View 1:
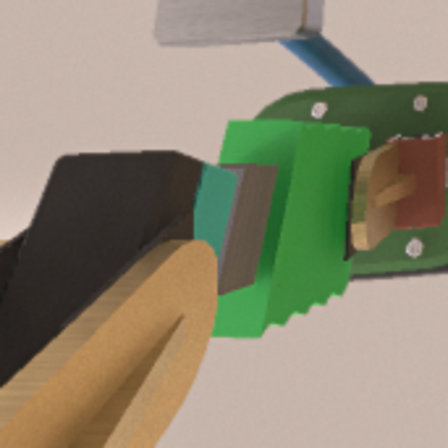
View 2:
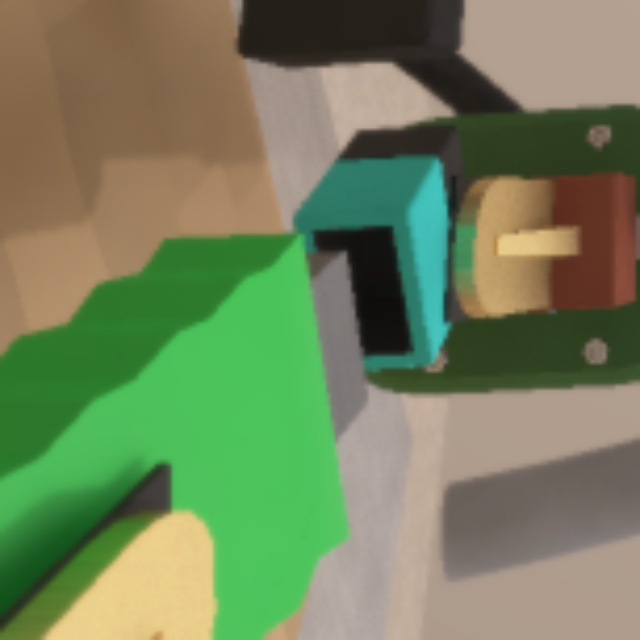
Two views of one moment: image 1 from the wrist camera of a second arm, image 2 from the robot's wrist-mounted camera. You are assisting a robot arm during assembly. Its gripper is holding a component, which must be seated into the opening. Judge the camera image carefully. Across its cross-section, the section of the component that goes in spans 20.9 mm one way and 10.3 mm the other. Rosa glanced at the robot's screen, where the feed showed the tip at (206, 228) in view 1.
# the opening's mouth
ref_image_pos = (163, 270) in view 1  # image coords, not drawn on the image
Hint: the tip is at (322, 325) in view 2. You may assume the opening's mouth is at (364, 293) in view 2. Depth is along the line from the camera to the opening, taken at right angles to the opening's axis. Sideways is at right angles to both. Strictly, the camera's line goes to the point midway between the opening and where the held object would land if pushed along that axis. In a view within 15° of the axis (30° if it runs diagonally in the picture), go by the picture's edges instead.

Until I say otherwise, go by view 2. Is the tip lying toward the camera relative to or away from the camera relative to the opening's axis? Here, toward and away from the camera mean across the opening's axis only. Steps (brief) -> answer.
View 2: tip at (322, 325), opening at (364, 293)
View 1: tip at (206, 228), opening at (163, 270)
Let g be the gap along the axis, d the offset away from view 2's camera, and s the offset to the right in view 2
s ≈ -2.7 mm
In view 2 it looks 5.2 mm out along the axis: 0.68 g + 0.74 d + 0.01 s = 5.2
In view 1 it looks -6.7 mm across the axis (down is positive): 0.78 d + 0.62 s = -6.7
Solving: g = 14.7 mm, d = -6.4 mm
Answer: toward
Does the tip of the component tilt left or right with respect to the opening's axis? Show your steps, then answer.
Tip at (322, 325)
20 mm back along its center line: (213, 433)
If it were straight, that would be at (243, 456)
The difference has a component of 37.4 px left
At about 9.41 px/mm, that's 37.4 / 9.41 = 4.0 mm
Its back end leans asin(4.0 / 20) = 12° that way, so its tip points right
Answer: right
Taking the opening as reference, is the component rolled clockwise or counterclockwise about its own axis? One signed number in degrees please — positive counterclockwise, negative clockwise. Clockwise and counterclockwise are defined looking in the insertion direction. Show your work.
Across its tip, its midline runs from (310, 253) to (333, 397)
Matched to the opening, that would run from (314, 253) to (328, 397)
So it's rolled about 4° counterclockwise
Answer: 4
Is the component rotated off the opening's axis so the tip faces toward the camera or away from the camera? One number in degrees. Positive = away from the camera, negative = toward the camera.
2
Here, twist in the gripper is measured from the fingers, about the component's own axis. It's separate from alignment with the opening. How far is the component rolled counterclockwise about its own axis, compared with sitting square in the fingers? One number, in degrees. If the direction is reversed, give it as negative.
4
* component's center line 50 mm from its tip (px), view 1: (322, 207)
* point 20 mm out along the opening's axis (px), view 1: (214, 272)
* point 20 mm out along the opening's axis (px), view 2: (302, 402)
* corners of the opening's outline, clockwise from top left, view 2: (314, 231), (390, 227), (411, 351), (338, 356)
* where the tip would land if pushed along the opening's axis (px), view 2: (366, 252)
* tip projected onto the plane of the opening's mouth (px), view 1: (169, 221)
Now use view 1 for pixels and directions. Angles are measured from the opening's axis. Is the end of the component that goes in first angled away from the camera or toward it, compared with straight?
away
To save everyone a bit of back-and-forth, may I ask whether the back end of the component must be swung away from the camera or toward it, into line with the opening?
Away
